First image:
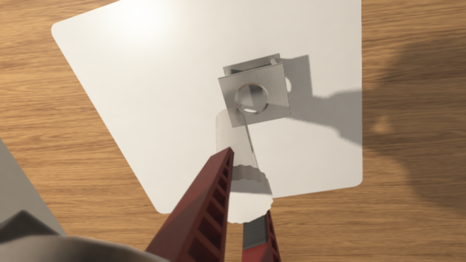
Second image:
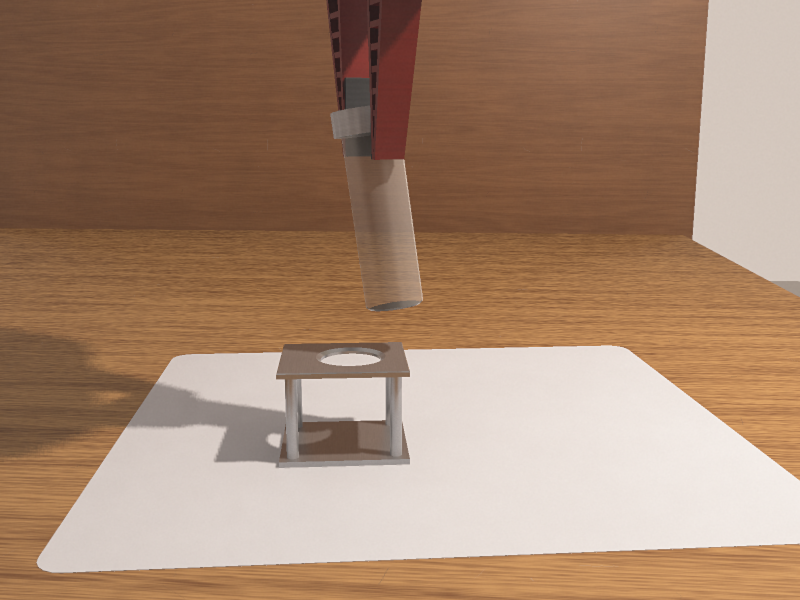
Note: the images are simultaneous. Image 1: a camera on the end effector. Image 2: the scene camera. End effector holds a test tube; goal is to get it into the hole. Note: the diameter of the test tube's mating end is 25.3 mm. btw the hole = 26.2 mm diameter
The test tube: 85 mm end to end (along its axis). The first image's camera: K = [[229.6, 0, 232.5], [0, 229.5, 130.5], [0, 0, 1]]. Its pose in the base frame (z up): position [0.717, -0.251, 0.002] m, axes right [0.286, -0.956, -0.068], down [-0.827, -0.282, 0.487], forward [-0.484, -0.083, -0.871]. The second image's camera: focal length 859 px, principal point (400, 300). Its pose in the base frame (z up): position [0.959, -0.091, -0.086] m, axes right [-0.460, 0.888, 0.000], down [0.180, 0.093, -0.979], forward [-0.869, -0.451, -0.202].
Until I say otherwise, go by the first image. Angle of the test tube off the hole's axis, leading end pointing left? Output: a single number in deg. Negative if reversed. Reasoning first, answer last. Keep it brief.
Leading end at (230, 121)
50 mm back along its center line: (235, 159)
If it were straight, that would be at (224, 157)
The difference has a component of 11.5 px right
At about 1.59 px/mm, that's 11.5 / 1.59 = 7.2 mm
Its back end leans asin(7.2 / 50) = 8° that way, so its leading end points left
Answer: +8
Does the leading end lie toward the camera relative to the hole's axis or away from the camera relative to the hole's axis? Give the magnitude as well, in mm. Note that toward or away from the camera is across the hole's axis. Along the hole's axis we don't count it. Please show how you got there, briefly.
The first image: leading end at (230, 121), hole at (252, 99)
The second image: leading end at (394, 305), hole at (350, 356)
Let g be the gap along the axis, d the offset away from the first image's camera, and s the offset to the right in the first image
s ≈ -16.6 mm
In the first image it looks 17.3 mm out along the axis: 0.36 g + 0.93 d + 0.11 s = 17.3
In the second image it looks 21.8 mm out along the axis: 0.96 g + 0.25 d + 0.08 s = 21.8
Solving: g = 20.8 mm, d = 12.5 mm
Answer: 12.5 mm away
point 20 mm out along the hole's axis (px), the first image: (252, 108)
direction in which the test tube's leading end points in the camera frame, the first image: [-0.08, -0.51, 0.86]
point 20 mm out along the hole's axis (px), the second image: (350, 311)
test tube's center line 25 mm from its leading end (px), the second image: (387, 249)
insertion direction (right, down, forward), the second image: [0.00, 0.98, 0.20]
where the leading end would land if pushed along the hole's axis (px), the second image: (394, 351)
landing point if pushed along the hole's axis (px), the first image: (232, 111)
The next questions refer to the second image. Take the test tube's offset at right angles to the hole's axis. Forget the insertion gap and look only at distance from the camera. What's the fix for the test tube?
Move it toward the camera.
